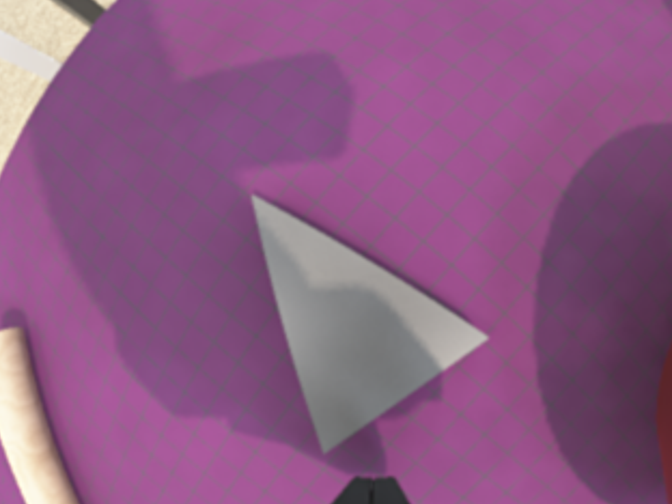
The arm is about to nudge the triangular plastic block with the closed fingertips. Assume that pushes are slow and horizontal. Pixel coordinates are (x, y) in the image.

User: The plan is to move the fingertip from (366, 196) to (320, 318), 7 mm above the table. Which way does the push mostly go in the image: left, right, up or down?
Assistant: down

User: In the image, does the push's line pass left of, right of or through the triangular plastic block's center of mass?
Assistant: Left of it

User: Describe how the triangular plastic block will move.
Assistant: It slides, and turns counterclockwise by about 35° (seen from above).
